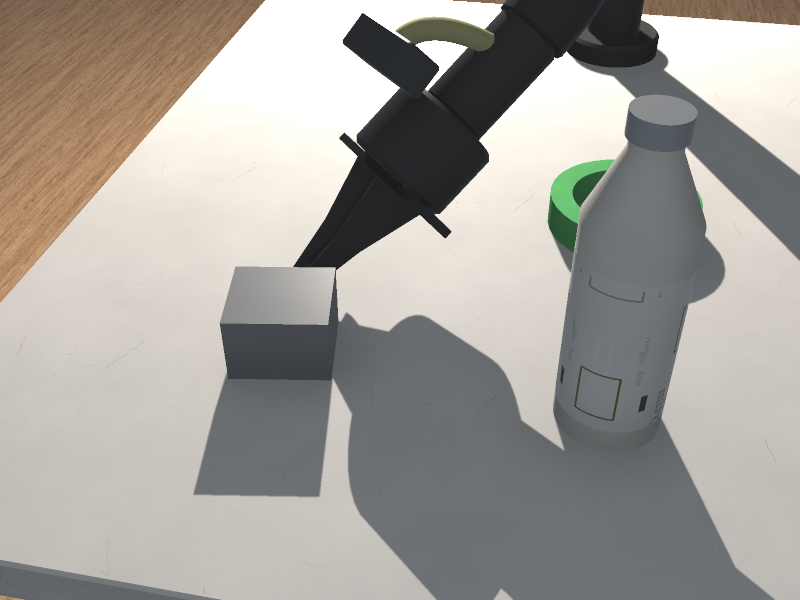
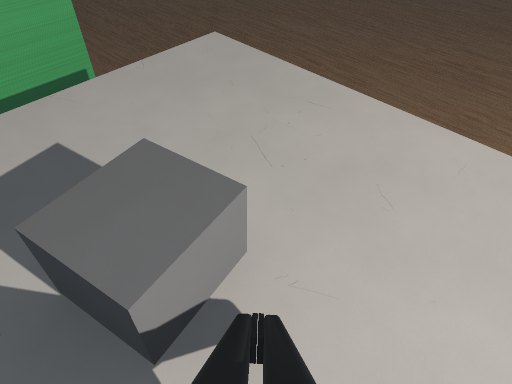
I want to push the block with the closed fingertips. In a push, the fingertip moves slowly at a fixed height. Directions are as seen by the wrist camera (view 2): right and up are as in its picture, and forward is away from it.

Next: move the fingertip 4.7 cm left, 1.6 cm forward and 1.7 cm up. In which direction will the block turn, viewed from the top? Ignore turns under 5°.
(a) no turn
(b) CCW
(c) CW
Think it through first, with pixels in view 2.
The push goes from (257, 325) to (146, 269).
In view 2, it goes mostly left.
The center of mass is at (148, 241). Projected to the push's height, it's at (154, 260).
The push's line passes below the center of mass.
Pushing left, below the center of mass, turns it clockwise.
Answer: c
